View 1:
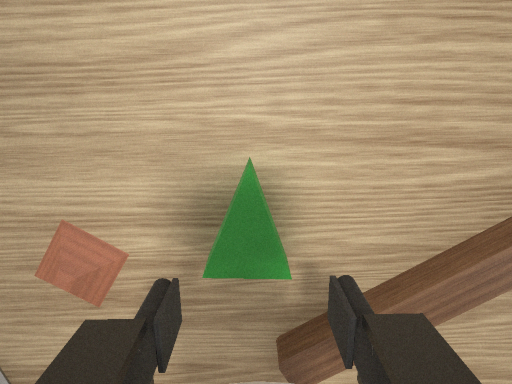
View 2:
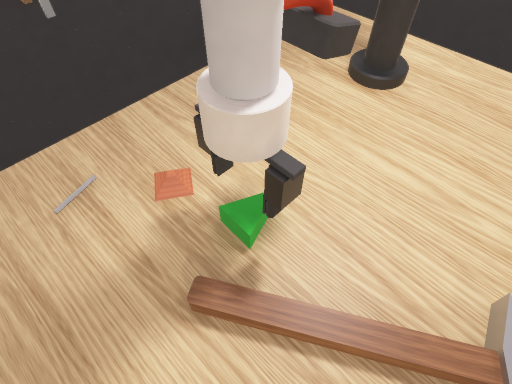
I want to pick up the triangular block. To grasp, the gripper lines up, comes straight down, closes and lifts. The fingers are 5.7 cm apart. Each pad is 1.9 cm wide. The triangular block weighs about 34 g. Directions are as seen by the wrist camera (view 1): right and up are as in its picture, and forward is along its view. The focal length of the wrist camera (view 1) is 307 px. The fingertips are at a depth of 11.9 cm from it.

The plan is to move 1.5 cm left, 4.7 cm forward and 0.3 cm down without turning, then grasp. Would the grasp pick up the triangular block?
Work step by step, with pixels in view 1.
Open fingertips: (173, 275) and (279, 273)
Their height above the table: 2.2 cm
Way in: a finger hits the triangular block at (283, 261).
Answer: No.
